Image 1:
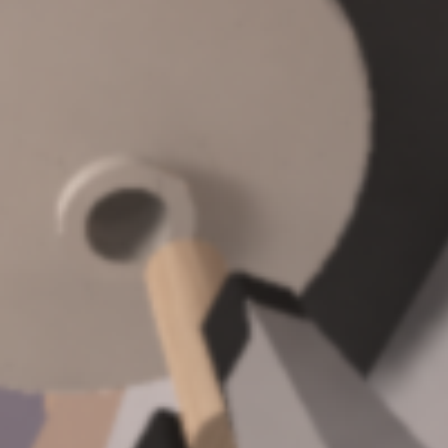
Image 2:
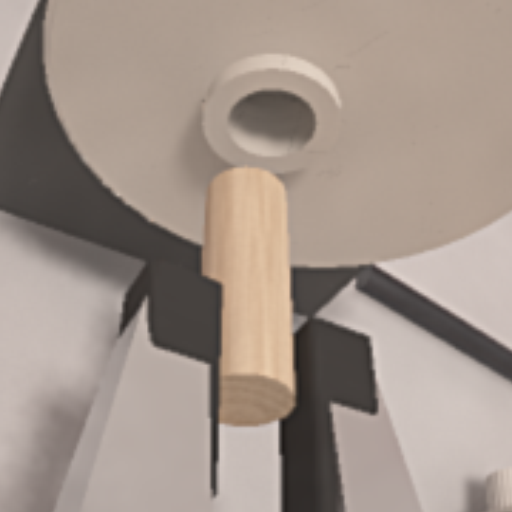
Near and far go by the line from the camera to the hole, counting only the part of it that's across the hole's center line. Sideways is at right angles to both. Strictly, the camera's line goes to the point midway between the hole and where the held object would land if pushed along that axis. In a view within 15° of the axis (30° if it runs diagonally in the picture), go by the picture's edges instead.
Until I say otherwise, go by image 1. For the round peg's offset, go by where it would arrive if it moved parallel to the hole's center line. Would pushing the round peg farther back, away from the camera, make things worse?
Yes
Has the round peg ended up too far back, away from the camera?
Yes
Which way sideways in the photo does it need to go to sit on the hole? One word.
left
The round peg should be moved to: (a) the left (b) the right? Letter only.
a
